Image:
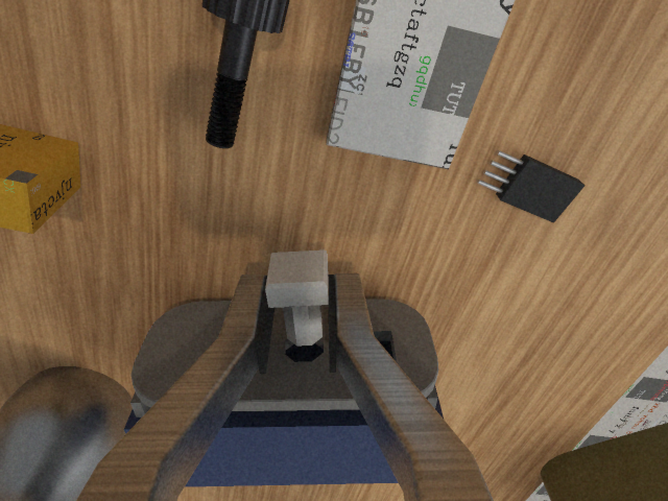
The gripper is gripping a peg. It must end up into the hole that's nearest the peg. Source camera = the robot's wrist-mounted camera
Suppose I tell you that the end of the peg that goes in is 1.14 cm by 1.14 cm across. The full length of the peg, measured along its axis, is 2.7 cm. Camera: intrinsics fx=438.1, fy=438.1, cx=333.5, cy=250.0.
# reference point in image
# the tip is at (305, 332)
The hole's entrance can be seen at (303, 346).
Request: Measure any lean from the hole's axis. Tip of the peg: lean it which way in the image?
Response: Left
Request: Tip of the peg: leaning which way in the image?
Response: Right
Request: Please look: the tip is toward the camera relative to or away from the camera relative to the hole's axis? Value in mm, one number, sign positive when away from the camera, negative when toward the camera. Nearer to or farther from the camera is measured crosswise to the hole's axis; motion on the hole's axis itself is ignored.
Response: 2.9
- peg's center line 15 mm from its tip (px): (301, 298)
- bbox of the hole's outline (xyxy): [283, 331, 323, 361]
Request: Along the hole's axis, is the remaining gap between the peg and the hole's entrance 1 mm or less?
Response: no
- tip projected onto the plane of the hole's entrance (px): (305, 339)
